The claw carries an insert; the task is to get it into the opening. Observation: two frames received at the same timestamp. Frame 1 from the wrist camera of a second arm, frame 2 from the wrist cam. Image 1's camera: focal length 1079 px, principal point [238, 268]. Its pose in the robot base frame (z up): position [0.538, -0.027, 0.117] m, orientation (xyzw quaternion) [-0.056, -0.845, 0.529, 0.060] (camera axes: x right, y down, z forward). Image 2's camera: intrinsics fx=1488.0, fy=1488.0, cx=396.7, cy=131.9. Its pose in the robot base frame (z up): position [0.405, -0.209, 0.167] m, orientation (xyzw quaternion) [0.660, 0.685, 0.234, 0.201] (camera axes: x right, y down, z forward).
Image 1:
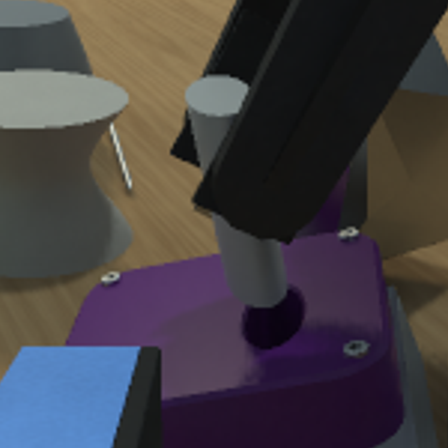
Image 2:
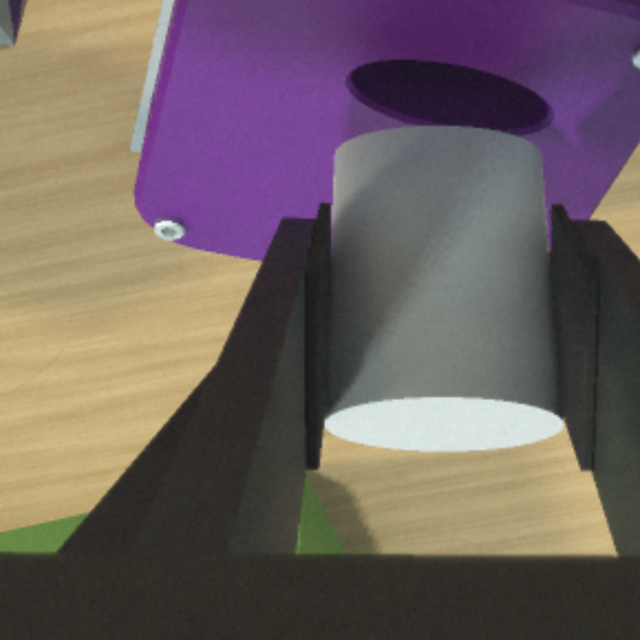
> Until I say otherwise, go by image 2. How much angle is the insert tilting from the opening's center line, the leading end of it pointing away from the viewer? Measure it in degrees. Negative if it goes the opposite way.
2
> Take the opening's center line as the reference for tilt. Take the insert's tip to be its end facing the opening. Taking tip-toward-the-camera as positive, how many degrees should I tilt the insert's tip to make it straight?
2 degrees
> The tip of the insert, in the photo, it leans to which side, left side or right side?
left
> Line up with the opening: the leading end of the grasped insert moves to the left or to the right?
right
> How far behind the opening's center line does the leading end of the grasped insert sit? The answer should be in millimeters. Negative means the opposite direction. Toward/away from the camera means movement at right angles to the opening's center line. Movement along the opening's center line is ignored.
1
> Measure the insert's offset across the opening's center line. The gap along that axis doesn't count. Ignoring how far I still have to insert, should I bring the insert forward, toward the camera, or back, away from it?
I should bring it forward.
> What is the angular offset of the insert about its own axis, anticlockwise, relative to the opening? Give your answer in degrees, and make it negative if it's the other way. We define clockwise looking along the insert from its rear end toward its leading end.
15
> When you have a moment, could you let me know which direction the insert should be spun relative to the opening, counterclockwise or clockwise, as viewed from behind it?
Clockwise
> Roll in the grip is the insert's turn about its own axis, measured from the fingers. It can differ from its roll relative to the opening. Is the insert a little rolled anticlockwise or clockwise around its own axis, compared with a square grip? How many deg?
0°
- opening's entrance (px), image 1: [273, 314]
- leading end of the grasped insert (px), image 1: [255, 278]
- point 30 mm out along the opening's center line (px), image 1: [235, 158]
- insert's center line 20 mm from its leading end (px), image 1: [234, 174]
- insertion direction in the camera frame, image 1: [0.23, 0.88, 0.41]
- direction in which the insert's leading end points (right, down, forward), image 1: [0.19, 0.88, 0.44]
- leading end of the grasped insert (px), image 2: [438, 155]
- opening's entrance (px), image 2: [450, 99]
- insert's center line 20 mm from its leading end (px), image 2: [441, 303]
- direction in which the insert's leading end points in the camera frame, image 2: [0.00, -0.75, 0.66]
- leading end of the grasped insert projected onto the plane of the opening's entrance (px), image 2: [439, 107]
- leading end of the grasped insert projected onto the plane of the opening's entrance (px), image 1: [264, 313]
